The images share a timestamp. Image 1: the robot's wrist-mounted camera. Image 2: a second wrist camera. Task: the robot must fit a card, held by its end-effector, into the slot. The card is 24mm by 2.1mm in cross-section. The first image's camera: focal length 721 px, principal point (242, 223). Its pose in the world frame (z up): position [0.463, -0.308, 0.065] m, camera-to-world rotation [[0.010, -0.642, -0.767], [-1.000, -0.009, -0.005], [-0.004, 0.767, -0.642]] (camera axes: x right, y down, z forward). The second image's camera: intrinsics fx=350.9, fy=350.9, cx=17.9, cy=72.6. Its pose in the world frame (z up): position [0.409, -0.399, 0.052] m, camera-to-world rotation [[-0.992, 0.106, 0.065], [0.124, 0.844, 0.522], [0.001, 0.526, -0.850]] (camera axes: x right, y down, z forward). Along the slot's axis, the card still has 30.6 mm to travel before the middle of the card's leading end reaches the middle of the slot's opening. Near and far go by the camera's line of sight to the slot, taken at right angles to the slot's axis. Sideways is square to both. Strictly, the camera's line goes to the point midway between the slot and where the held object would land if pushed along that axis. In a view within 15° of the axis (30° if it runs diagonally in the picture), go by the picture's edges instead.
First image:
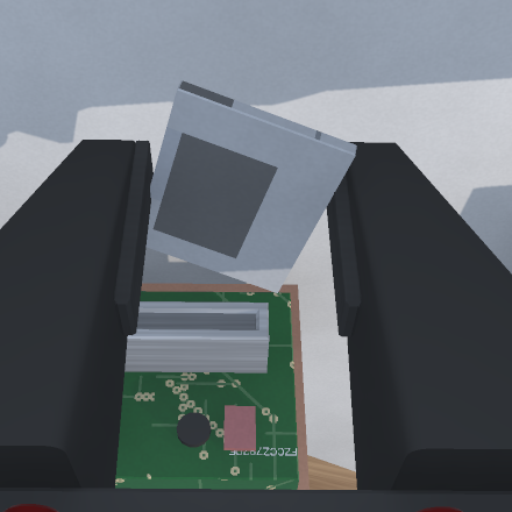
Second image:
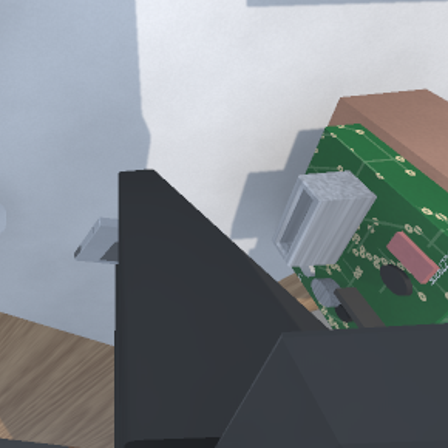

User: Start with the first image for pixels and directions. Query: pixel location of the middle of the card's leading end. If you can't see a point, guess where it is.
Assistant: (207, 264)

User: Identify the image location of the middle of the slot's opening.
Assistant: (191, 319)

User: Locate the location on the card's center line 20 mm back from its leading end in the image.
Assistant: (242, 180)

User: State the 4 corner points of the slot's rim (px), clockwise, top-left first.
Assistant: (128, 310), (255, 311), (256, 327), (126, 326)

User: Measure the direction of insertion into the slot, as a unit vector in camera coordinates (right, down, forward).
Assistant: [-0.01, 0.64, 0.77]

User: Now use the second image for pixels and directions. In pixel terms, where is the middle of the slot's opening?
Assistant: (292, 222)

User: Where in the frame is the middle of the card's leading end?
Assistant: (201, 251)

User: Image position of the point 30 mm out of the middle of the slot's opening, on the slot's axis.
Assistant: (187, 230)

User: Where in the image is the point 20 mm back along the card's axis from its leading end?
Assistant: (129, 244)

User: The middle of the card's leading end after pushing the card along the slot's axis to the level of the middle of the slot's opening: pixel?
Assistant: (320, 243)

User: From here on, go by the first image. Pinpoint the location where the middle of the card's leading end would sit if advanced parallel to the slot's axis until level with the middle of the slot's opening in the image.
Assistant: (212, 359)

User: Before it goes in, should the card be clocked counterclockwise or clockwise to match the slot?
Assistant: counterclockwise

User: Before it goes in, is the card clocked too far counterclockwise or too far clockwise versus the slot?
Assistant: clockwise

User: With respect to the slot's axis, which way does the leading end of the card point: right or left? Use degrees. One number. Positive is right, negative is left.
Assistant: -15.5

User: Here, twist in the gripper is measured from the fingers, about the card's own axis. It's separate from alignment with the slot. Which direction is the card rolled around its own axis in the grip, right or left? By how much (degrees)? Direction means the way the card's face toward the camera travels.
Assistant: 12.0° left

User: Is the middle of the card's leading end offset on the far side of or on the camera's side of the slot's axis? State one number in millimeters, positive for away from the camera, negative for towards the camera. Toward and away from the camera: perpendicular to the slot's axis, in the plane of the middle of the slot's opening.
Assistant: -9.4

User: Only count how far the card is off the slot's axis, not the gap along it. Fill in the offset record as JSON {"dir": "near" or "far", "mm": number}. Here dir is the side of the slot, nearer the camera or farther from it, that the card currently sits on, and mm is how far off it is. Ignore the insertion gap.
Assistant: {"dir": "near", "mm": 9.4}

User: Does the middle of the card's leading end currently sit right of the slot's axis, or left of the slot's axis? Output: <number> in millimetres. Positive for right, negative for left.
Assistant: +3.4

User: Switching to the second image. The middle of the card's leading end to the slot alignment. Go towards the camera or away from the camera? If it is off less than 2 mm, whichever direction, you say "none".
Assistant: away

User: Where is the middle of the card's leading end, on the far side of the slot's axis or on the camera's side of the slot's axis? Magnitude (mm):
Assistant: 8.4 mm to the camera's side
